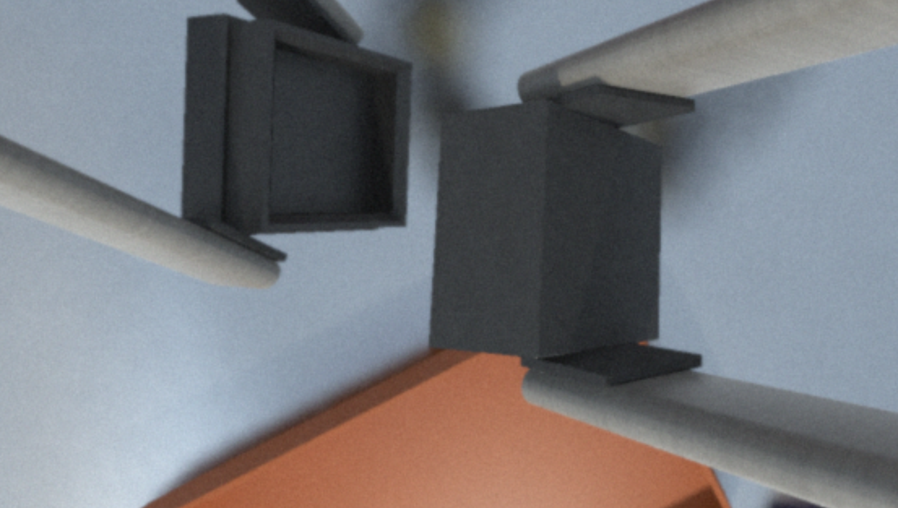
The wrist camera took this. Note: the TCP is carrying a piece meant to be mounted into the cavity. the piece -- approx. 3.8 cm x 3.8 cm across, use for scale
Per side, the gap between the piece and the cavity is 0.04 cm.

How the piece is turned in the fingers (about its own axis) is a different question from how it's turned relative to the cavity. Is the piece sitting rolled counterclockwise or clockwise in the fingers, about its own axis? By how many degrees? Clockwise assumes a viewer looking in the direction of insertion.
clockwise, 5°

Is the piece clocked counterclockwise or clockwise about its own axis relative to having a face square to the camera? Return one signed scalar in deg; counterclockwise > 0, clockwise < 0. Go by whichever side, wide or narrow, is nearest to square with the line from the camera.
-4

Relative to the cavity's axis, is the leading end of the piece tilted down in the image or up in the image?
down

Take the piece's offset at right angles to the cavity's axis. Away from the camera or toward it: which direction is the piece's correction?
Away from the camera.

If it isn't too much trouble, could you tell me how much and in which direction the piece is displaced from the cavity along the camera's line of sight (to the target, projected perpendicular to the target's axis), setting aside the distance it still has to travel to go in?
19.3 mm toward the camera

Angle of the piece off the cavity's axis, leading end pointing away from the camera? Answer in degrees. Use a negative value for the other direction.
9

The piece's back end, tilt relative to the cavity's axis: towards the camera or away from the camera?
towards

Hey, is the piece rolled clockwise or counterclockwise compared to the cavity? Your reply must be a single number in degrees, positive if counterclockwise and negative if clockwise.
-6

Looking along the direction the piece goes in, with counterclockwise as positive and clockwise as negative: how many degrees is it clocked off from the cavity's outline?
-6°

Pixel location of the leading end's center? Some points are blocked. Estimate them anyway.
[510, 236]

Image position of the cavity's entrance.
[346, 136]

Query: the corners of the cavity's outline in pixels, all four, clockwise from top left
[282, 39], [403, 73], [398, 213], [276, 215]

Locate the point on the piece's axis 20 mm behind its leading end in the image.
[599, 234]

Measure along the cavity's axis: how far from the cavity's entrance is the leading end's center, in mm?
59.4 mm

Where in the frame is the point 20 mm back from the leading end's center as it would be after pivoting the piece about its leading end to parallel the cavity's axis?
[608, 242]

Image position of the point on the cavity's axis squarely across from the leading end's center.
[560, 136]

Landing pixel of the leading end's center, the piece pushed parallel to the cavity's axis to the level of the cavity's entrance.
[278, 221]
